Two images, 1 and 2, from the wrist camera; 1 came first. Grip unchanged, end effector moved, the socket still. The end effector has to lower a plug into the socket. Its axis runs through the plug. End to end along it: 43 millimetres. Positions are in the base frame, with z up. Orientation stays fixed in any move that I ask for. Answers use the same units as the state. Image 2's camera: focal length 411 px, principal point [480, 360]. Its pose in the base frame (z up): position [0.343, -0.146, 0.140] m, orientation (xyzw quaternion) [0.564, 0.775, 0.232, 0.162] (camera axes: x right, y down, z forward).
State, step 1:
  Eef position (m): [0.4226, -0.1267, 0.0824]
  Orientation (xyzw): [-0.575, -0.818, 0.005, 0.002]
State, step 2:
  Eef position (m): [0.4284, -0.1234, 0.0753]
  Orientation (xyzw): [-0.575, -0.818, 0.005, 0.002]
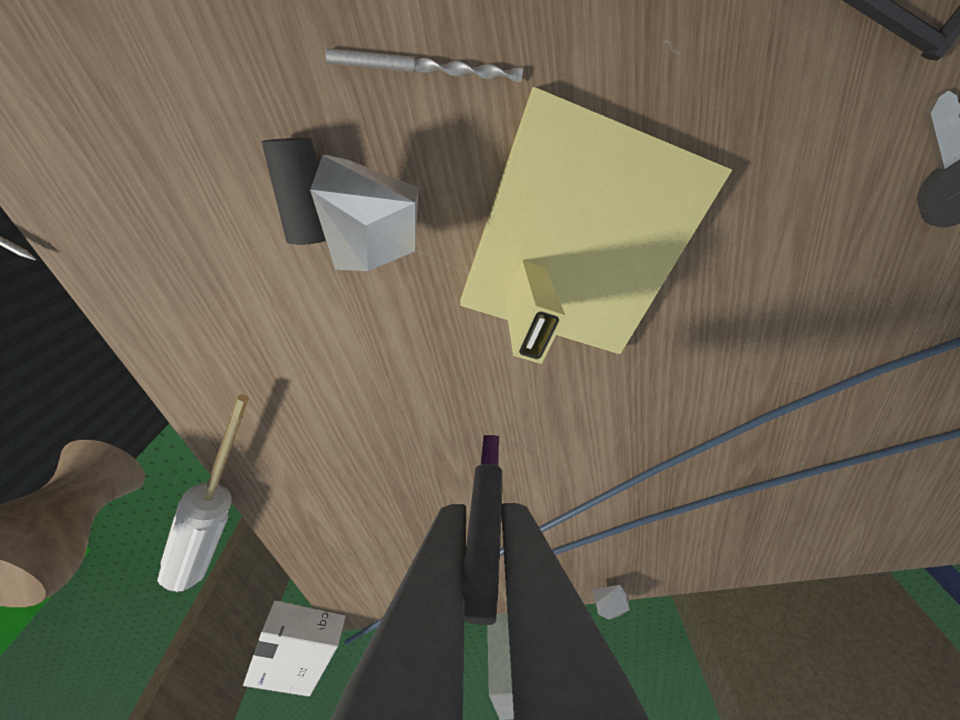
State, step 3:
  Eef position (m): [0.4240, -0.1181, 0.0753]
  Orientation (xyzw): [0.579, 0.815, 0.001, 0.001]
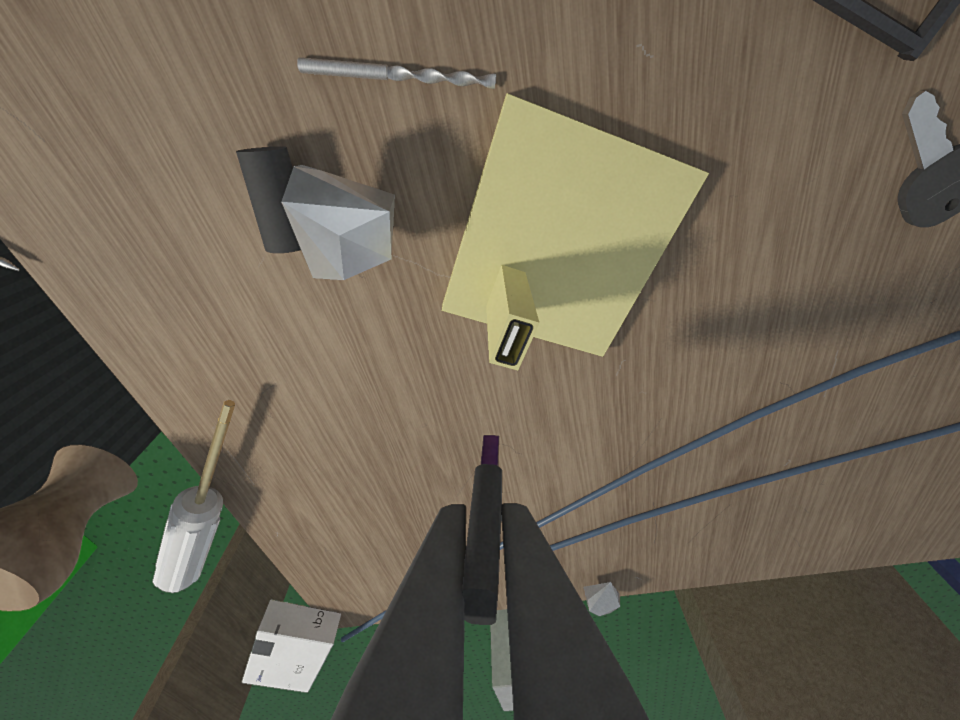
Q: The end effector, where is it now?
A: [0.4240, -0.1181, 0.0753]

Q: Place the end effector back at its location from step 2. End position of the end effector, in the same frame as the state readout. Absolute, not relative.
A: [0.4284, -0.1234, 0.0753]

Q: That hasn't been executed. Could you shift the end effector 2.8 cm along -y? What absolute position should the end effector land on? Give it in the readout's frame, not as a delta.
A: [0.4240, -0.1461, 0.0753]

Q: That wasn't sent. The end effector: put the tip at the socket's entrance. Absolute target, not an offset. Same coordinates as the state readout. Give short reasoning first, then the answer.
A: Now at [0.4240, -0.1181, 0.0753]
Move by [-0.0291, -0.0031, -0.0118]
x: 0.4240 - 0.0291 = 0.3949
y: -0.1181 - 0.0031 = -0.1212
z: 0.0753 - 0.0118 = 0.0635
Answer: [0.3949, -0.1212, 0.0635]

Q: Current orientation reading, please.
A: [0.579, 0.815, 0.001, 0.001]
